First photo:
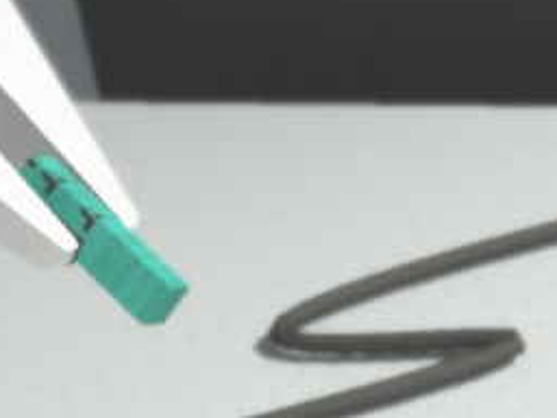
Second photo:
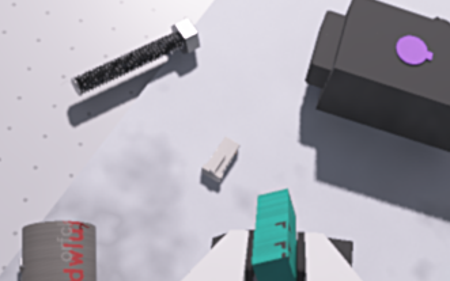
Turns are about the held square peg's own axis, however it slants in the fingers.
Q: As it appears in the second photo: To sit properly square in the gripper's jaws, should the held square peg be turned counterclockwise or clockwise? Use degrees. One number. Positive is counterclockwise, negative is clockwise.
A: -17
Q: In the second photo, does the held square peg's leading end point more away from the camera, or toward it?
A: Away
